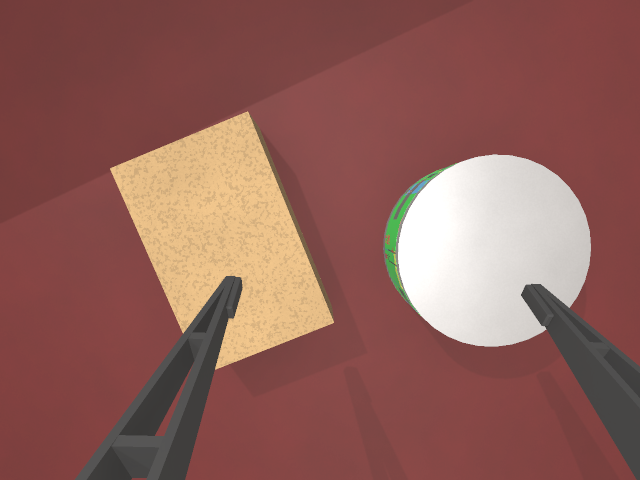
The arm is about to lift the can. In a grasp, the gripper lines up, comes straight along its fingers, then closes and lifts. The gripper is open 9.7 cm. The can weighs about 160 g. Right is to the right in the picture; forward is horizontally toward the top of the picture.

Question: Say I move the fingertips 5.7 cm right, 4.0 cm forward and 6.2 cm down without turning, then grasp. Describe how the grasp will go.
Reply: It's held firmly, and lifts cleanly.
